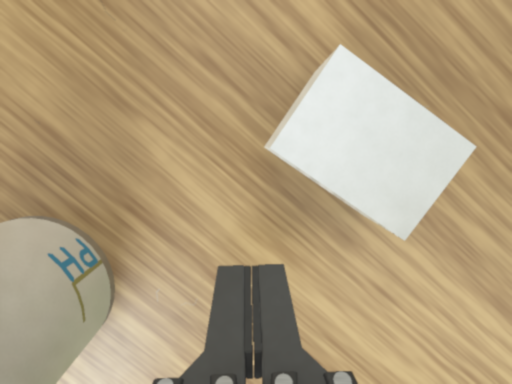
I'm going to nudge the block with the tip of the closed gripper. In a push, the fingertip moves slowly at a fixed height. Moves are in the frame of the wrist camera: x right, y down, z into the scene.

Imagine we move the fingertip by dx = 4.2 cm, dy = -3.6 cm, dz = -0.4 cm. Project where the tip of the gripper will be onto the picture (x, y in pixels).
(364, 186)

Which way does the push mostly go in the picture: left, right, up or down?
right

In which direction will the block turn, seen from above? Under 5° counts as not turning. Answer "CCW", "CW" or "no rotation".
CCW
